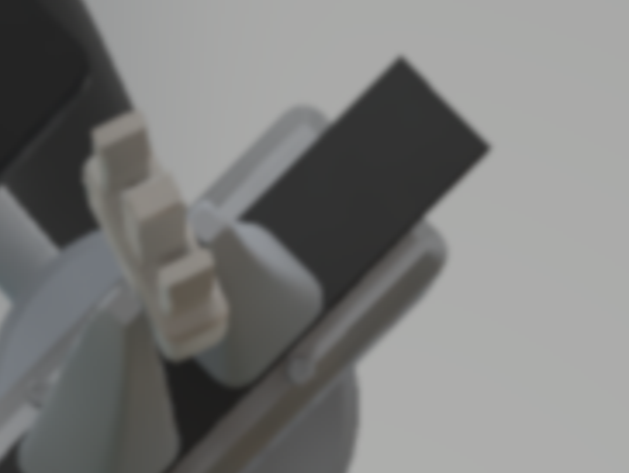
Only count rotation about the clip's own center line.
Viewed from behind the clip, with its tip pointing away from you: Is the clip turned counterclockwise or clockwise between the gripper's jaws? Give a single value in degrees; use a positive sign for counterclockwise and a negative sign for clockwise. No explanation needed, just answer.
19
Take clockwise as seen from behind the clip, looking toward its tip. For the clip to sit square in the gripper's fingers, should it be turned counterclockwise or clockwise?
Clockwise
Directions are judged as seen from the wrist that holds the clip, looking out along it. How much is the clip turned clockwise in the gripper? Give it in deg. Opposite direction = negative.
-19
